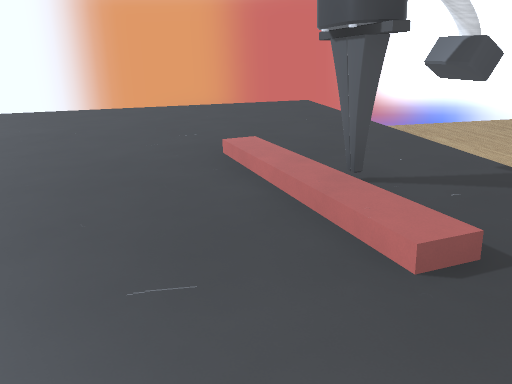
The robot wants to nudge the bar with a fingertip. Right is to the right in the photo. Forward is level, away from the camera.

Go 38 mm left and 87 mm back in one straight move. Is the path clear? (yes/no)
no
